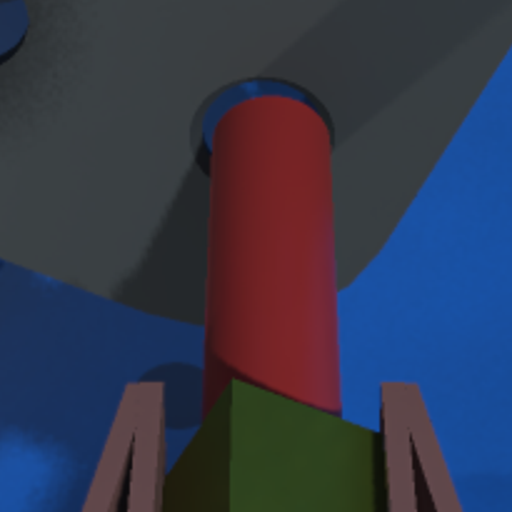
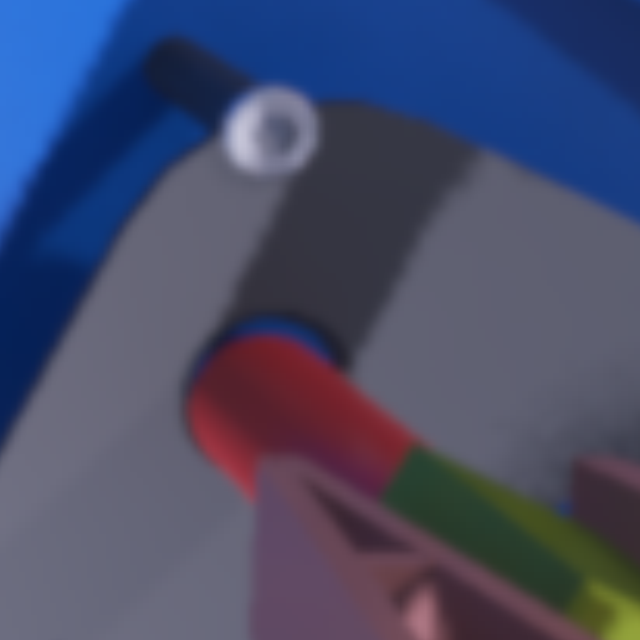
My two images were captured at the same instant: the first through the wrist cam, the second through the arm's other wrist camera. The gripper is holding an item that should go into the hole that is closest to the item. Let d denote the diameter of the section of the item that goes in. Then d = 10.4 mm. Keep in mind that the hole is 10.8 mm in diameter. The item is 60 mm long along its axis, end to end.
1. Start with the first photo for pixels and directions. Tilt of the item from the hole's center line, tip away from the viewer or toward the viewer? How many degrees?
2.6° toward

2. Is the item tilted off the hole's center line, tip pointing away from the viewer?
No

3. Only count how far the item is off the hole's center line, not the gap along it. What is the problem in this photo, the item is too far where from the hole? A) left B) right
B

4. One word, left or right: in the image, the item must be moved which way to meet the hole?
left

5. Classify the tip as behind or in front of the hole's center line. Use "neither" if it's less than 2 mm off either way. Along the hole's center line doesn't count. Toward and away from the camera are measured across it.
neither
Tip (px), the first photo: (271, 143)
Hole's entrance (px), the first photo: (262, 137)
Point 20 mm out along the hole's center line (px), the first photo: (260, 285)
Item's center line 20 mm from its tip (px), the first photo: (271, 302)
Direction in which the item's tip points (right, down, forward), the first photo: [0.00, -0.48, 0.87]
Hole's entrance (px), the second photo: (268, 395)
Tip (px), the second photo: (262, 405)
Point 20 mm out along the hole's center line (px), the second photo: (361, 492)
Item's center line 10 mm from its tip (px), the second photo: (306, 446)
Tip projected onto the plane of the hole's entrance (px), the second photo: (257, 399)
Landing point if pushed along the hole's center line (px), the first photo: (271, 134)

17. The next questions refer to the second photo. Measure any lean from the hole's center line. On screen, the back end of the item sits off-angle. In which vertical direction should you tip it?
Down

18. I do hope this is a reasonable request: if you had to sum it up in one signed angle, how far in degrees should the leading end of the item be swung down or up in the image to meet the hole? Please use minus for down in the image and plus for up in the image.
+2.6°
